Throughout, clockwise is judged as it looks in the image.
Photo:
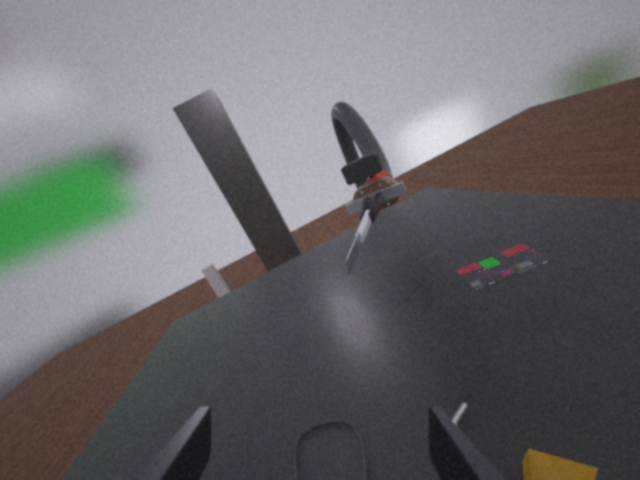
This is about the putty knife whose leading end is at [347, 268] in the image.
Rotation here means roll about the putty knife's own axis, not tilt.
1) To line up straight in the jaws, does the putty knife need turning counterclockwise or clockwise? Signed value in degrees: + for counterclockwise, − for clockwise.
14.4
